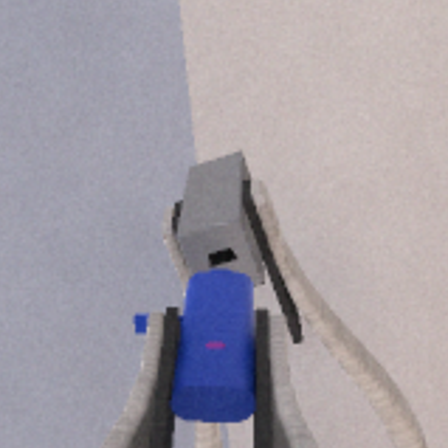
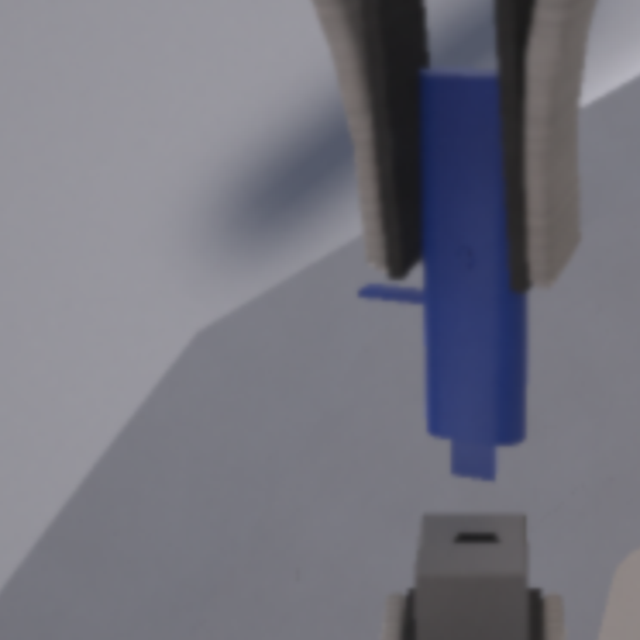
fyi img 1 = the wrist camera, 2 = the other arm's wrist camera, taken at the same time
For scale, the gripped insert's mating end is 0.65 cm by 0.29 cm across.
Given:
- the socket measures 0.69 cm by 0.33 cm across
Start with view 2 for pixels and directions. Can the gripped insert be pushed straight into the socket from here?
No. Roll the gripped insert 19.4 deg counterclockwise, as seen from its rear end. Then slide it straight in.
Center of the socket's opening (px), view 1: (221, 257)
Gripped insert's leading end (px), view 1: (221, 275)
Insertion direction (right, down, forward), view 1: [0.02, -0.21, 0.98]
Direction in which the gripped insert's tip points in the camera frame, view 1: [0.02, -0.21, 0.98]
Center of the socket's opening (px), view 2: (476, 537)
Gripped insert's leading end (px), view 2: (476, 474)
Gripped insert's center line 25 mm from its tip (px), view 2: (475, 300)
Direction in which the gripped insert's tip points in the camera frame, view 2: [0.00, 0.95, 0.30]
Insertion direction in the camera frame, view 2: [0.00, 0.95, 0.30]
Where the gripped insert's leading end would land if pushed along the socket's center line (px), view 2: (477, 538)
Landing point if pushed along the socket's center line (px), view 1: (222, 257)

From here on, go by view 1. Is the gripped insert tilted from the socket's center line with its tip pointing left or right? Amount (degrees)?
0.0 deg
